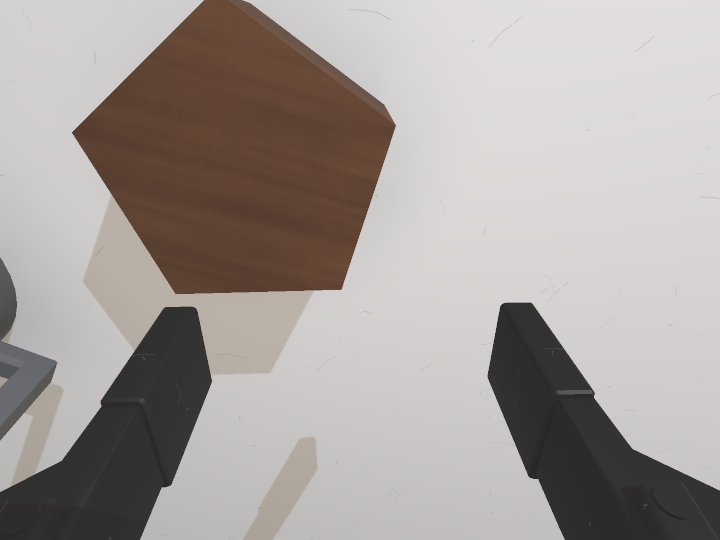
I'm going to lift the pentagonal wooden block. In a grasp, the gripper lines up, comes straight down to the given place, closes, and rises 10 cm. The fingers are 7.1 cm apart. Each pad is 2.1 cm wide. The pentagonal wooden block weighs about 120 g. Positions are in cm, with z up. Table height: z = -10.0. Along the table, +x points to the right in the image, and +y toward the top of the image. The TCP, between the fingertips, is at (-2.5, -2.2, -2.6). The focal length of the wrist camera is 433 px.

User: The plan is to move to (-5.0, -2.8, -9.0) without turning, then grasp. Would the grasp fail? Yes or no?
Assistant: No

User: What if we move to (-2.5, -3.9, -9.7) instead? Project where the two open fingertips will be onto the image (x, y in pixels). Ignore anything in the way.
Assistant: (260, 269) and (433, 267)

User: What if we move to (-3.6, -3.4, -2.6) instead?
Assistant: (170, 384) and (444, 379)

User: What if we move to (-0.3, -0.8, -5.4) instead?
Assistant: (300, 245) and (542, 242)

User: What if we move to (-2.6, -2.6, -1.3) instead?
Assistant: (184, 396) and (499, 391)
